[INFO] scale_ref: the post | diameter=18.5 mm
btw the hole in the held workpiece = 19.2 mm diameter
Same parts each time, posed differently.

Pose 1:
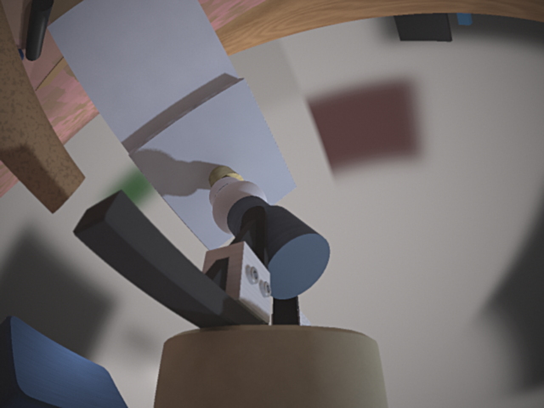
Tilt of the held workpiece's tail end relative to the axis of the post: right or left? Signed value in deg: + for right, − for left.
-1
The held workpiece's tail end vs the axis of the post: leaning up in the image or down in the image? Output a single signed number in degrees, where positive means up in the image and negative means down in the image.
2
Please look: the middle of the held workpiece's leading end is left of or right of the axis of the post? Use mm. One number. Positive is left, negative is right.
4
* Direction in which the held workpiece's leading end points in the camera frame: [-0.48, -0.38, 0.79]

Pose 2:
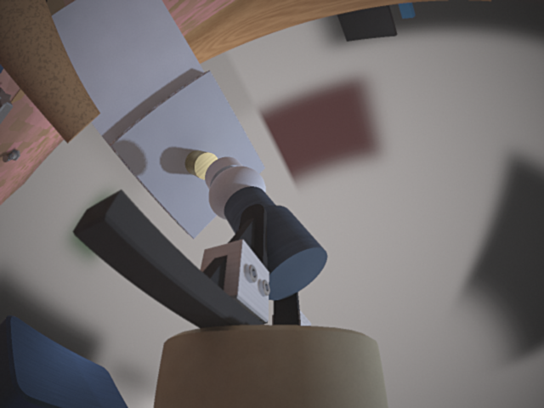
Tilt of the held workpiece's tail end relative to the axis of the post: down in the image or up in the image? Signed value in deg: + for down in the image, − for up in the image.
20
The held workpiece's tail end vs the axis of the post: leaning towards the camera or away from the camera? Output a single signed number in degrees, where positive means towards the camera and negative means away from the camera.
1
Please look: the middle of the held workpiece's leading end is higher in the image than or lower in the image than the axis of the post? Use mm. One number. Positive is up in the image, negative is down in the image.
-1
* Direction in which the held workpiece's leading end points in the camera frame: [-0.48, -0.57, 0.67]

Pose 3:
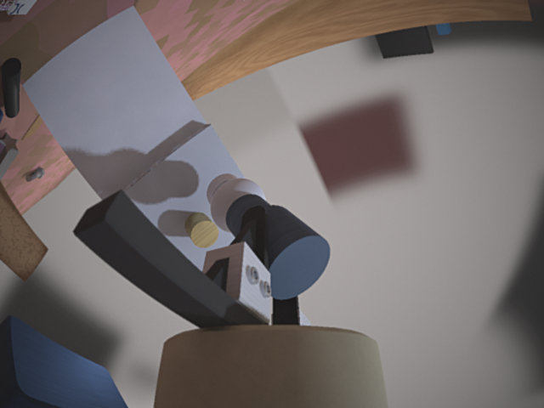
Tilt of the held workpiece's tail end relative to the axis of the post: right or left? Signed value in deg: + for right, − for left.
-1
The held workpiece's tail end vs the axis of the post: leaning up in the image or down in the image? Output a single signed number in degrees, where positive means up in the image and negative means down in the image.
-9
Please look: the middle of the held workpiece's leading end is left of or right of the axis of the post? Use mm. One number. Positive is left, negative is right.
-14
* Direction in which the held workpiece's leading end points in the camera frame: [-0.50, -0.41, 0.76]

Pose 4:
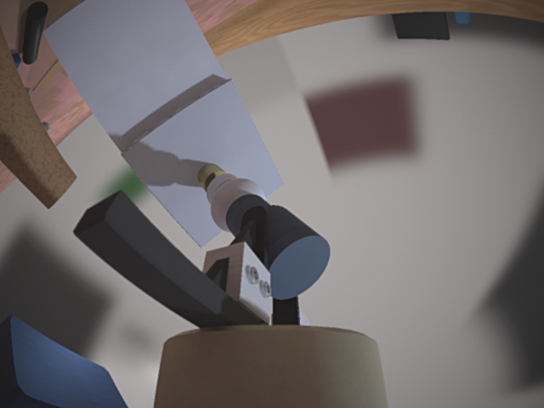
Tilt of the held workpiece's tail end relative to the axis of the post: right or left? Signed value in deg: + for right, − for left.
0
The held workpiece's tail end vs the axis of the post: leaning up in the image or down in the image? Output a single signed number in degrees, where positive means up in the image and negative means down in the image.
0
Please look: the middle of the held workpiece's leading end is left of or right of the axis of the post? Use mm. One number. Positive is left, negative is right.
0
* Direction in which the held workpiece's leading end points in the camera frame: [-0.50, -0.41, 0.76]

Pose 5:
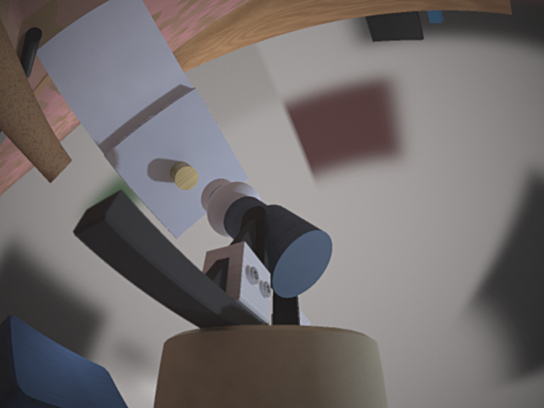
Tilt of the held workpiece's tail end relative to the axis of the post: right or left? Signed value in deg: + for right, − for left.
0
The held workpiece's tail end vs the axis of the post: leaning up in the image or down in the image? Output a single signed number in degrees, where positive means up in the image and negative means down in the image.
0
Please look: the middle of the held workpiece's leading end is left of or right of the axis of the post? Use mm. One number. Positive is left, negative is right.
-7
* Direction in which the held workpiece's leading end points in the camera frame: [-0.56, -0.35, 0.75]

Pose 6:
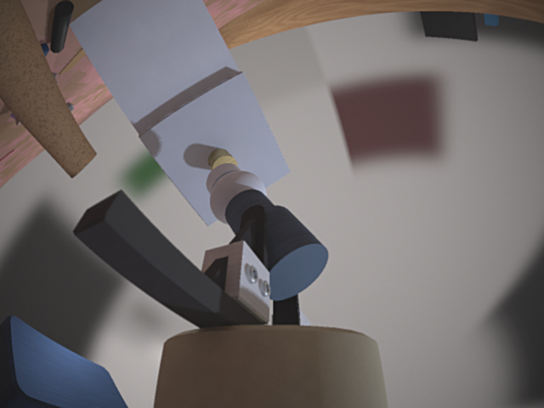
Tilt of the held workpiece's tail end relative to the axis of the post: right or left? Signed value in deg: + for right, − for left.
5
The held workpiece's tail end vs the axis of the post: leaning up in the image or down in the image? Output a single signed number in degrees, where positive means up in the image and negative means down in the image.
-4
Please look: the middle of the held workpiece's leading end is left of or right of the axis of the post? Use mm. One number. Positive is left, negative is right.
7
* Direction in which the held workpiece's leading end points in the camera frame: [-0.48, -0.52, 0.71]

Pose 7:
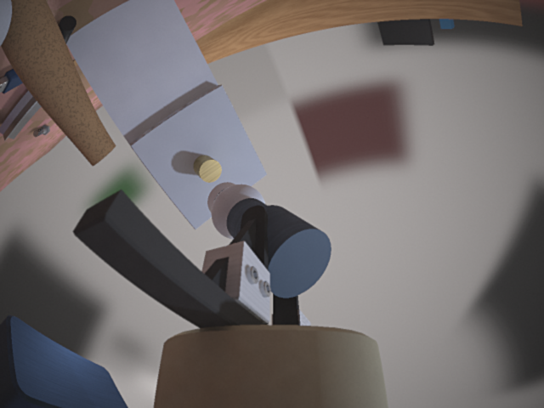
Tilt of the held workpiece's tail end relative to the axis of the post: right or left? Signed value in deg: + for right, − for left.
-2
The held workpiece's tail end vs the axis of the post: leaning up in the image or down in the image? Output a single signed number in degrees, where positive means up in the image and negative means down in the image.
4
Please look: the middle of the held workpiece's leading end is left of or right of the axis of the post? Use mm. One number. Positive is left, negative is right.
8
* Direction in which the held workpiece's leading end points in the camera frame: [-0.50, -0.32, 0.80]

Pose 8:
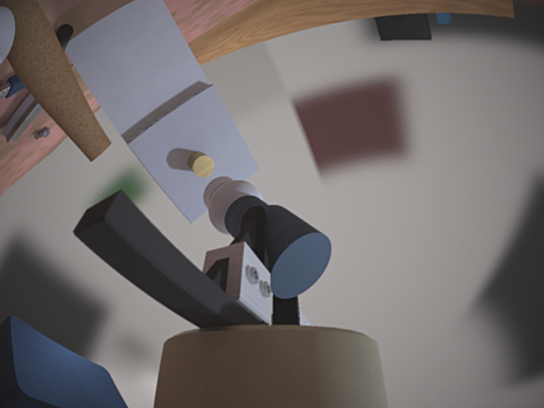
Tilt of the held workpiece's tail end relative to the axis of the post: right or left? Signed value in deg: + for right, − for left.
0
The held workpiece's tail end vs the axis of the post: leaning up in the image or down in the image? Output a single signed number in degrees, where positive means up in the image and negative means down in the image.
0
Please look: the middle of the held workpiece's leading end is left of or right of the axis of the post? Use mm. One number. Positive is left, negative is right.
9
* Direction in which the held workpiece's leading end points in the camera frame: [-0.54, -0.38, 0.75]
